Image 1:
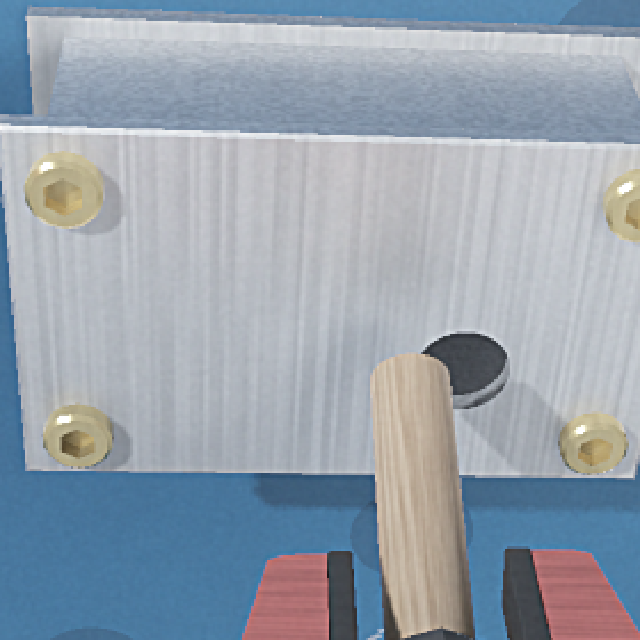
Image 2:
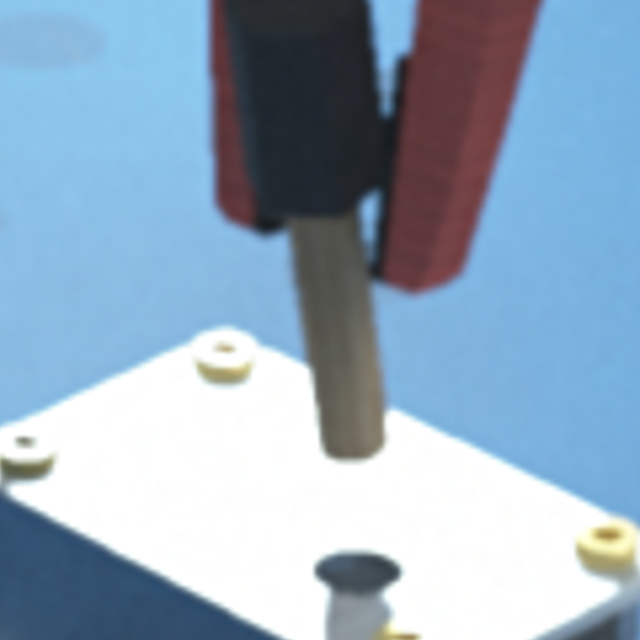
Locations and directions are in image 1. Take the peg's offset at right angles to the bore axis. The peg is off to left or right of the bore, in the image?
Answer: Left

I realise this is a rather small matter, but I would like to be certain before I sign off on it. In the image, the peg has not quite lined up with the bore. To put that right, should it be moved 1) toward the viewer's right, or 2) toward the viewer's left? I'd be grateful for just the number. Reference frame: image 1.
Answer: 1

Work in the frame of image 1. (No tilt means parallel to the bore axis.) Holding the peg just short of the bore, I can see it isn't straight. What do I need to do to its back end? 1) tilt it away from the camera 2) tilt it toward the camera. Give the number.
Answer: 2

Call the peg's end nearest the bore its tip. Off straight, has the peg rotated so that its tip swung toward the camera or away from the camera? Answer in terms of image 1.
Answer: Toward the camera

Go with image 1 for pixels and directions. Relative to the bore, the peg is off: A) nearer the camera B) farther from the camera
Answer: A

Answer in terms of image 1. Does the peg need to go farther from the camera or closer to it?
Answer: Farther from the camera, by 7 mm.

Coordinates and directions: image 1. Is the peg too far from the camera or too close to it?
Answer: Too close to the camera, by 7 mm.

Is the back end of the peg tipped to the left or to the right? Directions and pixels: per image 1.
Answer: left
